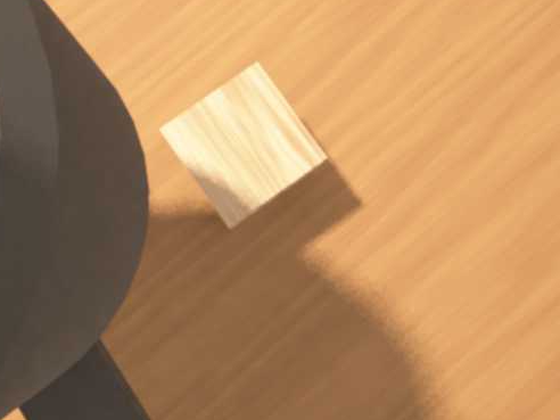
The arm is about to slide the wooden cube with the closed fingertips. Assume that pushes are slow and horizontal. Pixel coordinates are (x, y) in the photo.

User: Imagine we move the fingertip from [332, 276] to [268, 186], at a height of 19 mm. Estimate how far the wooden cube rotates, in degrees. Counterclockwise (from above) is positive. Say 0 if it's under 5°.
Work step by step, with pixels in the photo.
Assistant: In the photo, it goes mostly up.
The center of mass is at [242, 151].
The push's line passes through the center of mass.
Pushing up, through the center of mass, slides it with almost no turn.
Answer: 0
